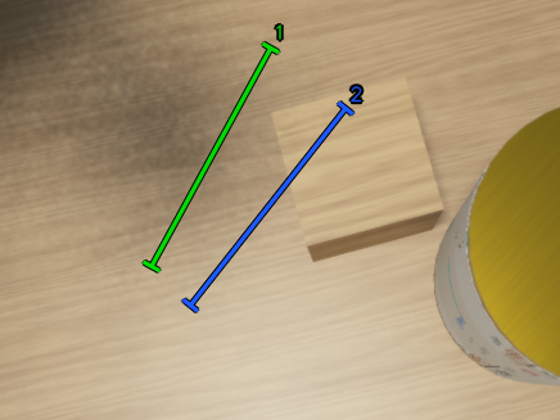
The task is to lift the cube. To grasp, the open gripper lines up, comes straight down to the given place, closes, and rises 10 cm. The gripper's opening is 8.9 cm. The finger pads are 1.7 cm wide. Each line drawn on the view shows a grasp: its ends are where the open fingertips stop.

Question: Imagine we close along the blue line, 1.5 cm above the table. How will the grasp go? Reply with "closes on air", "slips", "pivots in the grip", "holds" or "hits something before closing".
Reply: hits something before closing
